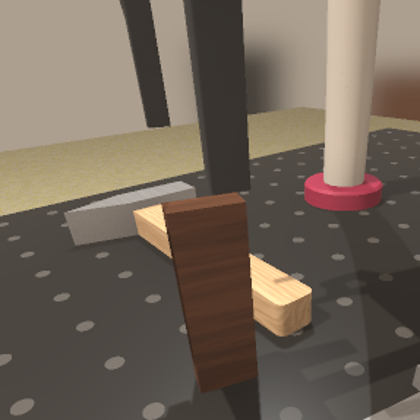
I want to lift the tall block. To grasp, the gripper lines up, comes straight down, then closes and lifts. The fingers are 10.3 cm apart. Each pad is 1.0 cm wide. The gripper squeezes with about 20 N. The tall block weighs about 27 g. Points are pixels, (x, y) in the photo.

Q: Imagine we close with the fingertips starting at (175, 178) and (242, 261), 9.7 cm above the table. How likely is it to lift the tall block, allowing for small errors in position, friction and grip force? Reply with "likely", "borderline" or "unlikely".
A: borderline
